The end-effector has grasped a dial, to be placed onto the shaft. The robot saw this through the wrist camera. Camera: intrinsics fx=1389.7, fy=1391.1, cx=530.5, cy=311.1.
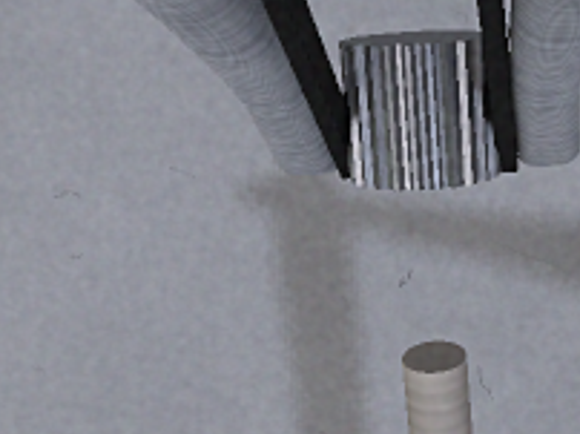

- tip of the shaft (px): (434, 356)
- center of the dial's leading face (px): (425, 175)
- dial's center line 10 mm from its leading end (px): (419, 77)
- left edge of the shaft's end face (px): (401, 359)
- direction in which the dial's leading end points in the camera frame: [0.04, 0.96, 0.28]
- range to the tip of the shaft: 15.6 cm
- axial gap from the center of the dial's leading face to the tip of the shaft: 2.3 cm
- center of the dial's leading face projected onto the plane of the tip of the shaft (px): (442, 368)
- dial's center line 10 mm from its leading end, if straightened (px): (417, 81)
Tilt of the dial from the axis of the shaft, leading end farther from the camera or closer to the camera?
closer
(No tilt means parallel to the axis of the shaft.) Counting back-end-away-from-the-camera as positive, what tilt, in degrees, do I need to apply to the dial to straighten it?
-11 degrees
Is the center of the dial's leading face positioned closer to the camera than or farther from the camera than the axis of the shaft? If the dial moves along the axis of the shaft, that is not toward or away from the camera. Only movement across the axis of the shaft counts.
closer
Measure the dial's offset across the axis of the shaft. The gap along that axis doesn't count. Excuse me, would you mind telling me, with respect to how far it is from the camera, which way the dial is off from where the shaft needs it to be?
Too near the camera
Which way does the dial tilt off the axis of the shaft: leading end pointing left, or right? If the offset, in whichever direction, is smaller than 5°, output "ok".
ok
